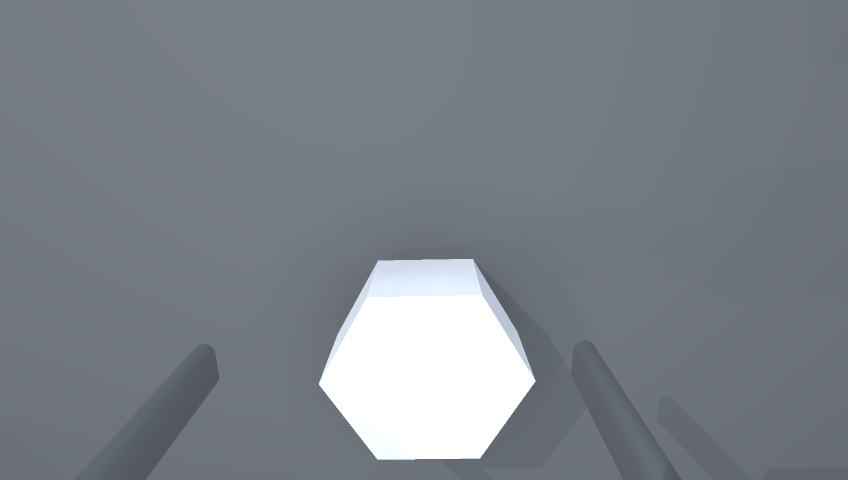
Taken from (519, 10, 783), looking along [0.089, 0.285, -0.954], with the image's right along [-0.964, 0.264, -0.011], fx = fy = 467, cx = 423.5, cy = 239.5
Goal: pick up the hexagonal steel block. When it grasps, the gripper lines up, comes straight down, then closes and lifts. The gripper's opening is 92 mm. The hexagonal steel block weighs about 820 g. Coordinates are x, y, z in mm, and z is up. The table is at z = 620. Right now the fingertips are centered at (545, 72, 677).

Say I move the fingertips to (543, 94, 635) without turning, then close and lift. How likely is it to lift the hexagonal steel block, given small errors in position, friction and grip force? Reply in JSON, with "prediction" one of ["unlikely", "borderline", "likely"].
{"prediction": "likely"}

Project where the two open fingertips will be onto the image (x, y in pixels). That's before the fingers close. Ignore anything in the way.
(298, 350) and (554, 348)

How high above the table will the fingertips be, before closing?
15 mm
